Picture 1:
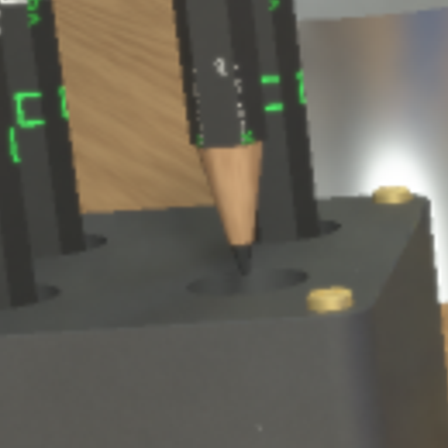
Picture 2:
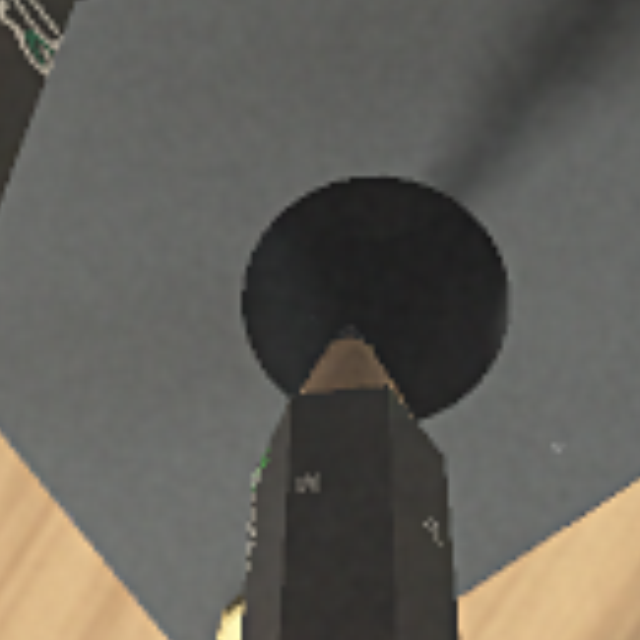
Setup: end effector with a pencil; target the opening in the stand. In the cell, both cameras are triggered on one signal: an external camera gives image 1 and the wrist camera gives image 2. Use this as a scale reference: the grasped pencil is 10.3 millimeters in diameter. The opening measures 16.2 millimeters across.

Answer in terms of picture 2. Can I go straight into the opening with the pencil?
Yes. It's lined up and straight, so push it straight in.
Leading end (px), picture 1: [244, 274]
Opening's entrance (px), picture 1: [247, 281]
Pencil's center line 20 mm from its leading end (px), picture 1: [226, 123]
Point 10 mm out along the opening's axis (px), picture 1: [239, 207]
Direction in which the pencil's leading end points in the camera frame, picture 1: [0.06, 0.94, 0.33]
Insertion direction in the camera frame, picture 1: [0.06, 0.94, 0.33]
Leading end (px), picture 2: [349, 332]
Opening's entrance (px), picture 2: [376, 303]
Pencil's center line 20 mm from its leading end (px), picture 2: [349, 487]
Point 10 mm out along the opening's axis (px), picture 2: [377, 373]
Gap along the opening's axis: 1.4 mm
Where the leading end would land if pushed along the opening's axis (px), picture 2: [349, 322]
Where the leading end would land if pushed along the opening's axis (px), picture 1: [246, 285]
